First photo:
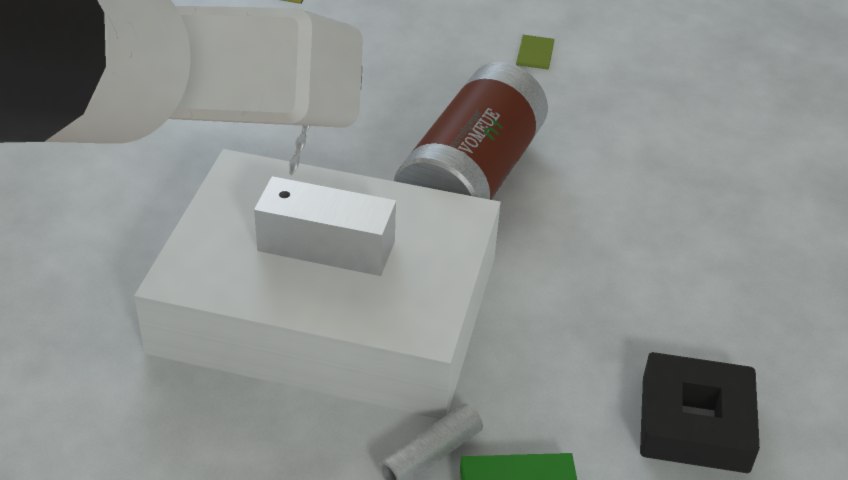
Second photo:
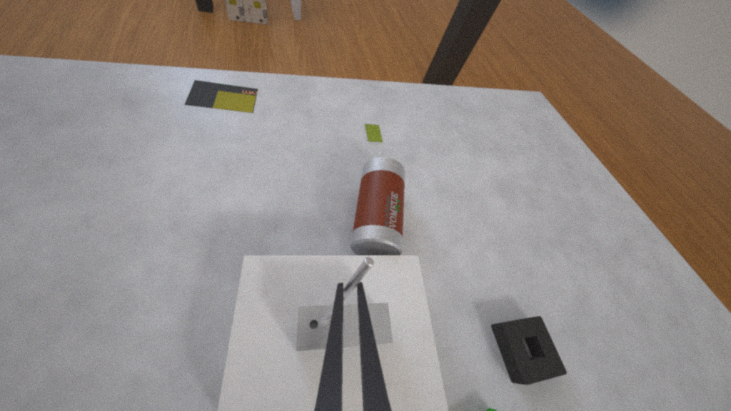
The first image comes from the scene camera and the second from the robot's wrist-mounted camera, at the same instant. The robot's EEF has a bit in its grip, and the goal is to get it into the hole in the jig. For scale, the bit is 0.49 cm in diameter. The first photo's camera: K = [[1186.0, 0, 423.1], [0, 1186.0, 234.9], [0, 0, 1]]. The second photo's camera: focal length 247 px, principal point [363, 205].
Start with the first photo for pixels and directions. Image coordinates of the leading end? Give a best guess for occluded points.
[291, 172]

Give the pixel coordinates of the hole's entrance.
[284, 194]

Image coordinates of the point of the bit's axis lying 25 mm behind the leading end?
[304, 129]

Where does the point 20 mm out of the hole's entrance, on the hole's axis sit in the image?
[282, 164]

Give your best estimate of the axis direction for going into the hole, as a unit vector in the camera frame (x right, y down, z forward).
[-0.04, 0.73, 0.68]

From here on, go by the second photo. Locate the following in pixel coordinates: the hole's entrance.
[313, 324]

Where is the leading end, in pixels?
[322, 322]

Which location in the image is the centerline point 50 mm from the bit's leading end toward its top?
[351, 284]

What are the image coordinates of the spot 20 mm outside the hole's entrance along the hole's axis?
[315, 321]

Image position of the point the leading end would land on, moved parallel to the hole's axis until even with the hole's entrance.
[320, 325]

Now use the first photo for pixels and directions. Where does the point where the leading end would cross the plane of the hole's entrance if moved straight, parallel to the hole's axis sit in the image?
[292, 197]

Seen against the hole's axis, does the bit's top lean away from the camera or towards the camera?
away

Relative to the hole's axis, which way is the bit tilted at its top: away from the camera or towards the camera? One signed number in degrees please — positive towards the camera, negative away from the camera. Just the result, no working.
-10

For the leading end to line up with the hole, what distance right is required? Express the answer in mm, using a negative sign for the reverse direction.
-3.9

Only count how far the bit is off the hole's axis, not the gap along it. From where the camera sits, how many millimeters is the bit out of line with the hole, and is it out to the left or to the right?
3.9 mm, to the right

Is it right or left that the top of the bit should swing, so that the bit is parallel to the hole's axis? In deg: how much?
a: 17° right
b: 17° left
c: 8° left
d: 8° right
b

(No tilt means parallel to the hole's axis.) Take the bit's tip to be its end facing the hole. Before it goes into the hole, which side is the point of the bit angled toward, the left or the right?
It's angled toward the left.

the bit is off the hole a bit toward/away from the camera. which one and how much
toward, 2.5 mm

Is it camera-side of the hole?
Yes.

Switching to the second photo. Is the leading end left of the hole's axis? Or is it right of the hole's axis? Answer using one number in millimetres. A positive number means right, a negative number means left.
4.6

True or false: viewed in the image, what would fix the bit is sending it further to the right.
False

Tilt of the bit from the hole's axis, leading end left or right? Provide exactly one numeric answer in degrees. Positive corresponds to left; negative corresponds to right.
12
